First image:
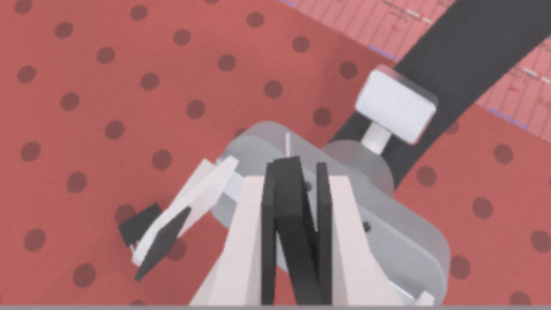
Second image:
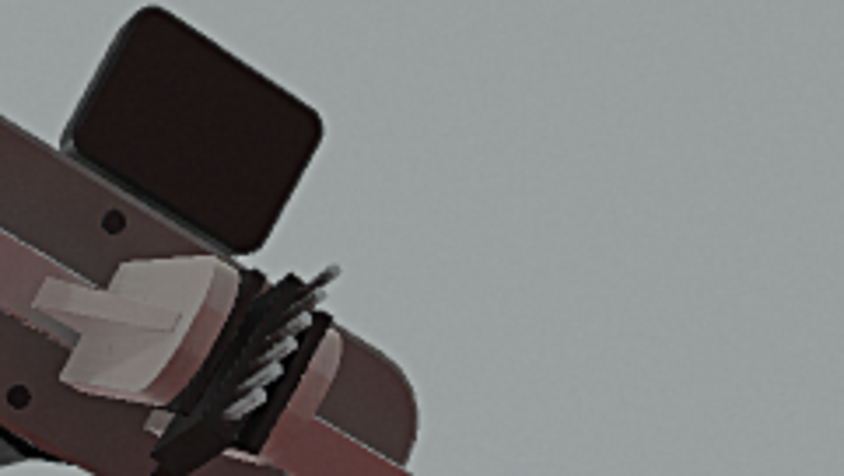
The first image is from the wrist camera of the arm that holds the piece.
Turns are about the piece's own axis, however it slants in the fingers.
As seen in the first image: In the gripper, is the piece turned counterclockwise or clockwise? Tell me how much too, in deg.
9.4° counterclockwise

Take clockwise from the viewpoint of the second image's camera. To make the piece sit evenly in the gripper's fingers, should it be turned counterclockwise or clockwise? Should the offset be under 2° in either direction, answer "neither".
Counterclockwise
